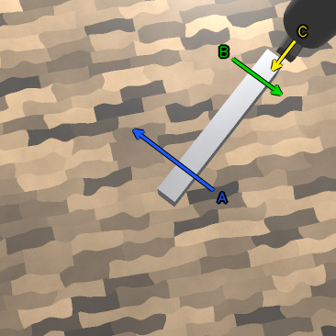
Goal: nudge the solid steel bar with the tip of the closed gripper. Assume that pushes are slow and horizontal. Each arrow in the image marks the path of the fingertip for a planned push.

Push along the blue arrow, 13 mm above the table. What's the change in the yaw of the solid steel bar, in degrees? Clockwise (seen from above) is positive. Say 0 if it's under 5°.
45
